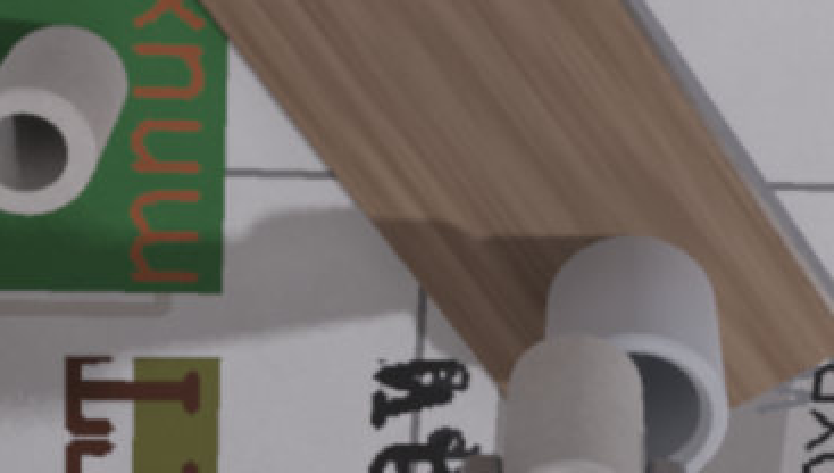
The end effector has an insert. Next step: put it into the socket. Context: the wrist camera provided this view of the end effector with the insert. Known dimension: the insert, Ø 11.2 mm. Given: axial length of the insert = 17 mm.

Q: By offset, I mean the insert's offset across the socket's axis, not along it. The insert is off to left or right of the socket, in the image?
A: Left
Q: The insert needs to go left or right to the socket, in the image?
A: Right
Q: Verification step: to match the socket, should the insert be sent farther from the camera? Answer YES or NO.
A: YES
